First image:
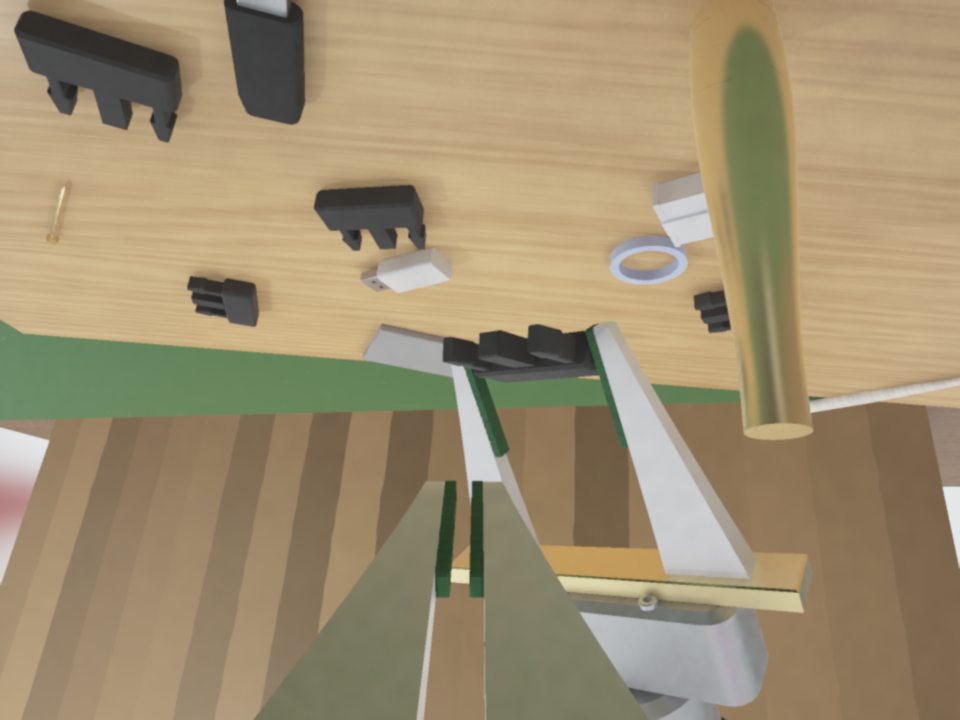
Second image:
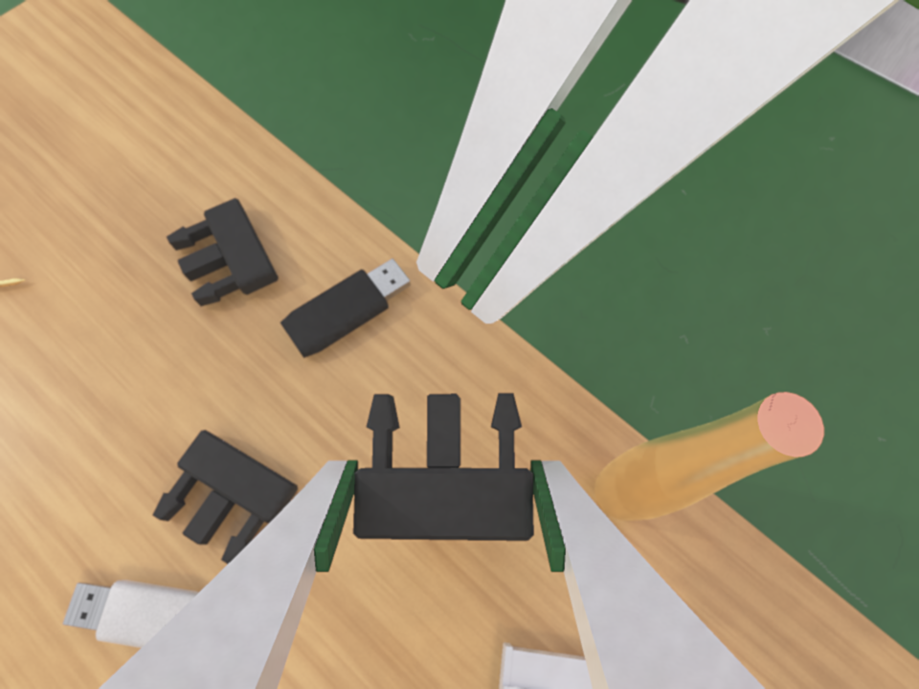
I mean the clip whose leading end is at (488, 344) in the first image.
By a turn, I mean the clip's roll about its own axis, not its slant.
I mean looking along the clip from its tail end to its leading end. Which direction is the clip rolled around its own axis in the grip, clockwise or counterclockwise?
counterclockwise
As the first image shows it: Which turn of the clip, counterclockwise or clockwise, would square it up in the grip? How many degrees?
5° counterclockwise
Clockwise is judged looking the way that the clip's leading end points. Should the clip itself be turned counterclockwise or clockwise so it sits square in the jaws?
clockwise
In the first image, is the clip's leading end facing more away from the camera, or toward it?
toward
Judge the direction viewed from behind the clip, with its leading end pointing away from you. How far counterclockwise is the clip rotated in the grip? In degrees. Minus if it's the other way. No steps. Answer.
5
